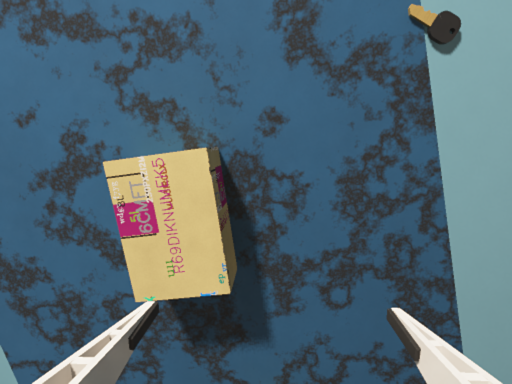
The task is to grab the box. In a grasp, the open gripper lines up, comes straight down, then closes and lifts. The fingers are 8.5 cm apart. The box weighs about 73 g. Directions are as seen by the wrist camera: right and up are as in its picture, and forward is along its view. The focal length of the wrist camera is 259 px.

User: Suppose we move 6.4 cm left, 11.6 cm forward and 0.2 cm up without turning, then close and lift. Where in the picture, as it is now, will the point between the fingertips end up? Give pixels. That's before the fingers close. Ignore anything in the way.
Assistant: (184, 243)

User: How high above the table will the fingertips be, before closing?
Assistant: 1.1 cm

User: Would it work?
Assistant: Yes
